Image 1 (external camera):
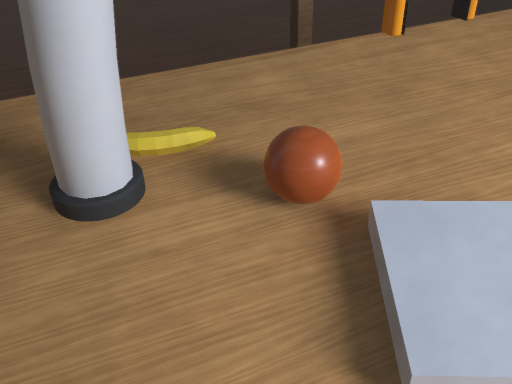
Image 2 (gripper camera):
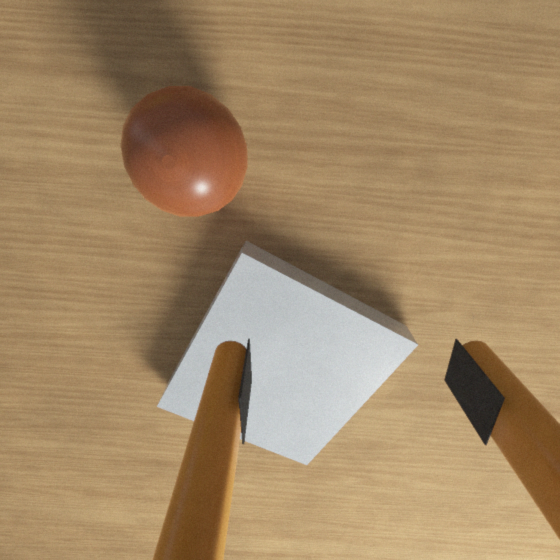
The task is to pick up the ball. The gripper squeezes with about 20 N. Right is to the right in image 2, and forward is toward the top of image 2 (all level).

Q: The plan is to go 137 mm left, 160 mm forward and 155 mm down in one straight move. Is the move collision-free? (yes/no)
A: yes
